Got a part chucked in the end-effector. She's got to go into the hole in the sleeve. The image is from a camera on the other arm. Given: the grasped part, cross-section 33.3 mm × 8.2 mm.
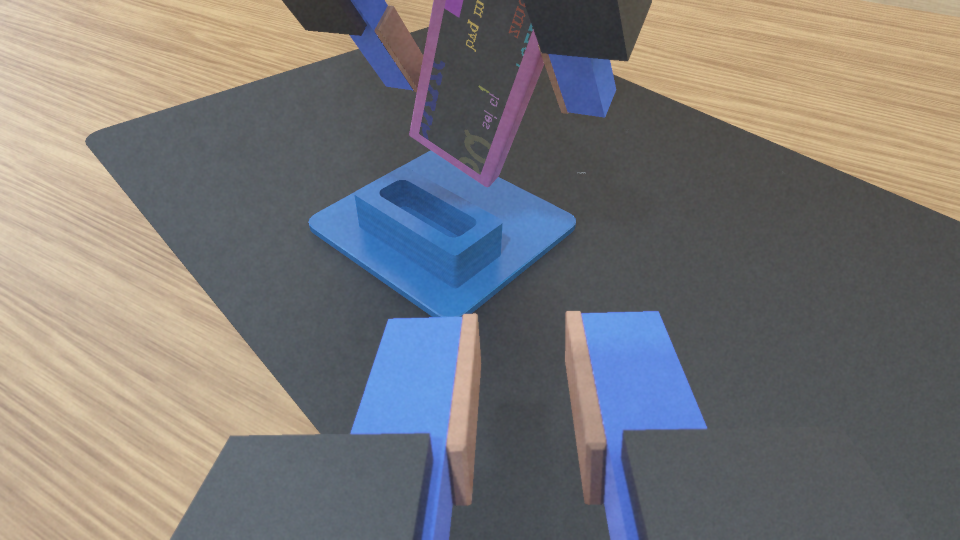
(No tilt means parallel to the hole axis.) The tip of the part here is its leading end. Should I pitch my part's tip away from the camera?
No.

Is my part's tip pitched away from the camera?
Yes.

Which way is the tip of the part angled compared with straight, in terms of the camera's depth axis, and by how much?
Away from the camera, 18.0°

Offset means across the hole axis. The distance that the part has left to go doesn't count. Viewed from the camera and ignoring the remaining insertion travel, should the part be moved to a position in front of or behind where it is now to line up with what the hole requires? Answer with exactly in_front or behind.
in_front

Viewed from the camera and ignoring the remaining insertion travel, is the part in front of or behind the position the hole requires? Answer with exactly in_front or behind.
behind

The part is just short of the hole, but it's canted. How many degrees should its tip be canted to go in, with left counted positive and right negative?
-10.7°

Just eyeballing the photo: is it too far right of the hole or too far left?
It's too far right.

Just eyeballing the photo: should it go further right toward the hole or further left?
It should go further left.

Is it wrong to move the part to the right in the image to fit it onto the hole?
Yes

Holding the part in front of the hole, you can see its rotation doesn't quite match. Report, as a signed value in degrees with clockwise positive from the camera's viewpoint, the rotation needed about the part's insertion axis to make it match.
+10.7 degrees

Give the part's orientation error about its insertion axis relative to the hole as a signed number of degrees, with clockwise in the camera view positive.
-10.7°

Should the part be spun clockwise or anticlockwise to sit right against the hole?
clockwise

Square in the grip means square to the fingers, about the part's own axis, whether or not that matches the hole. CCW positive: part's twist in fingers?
-3.7°
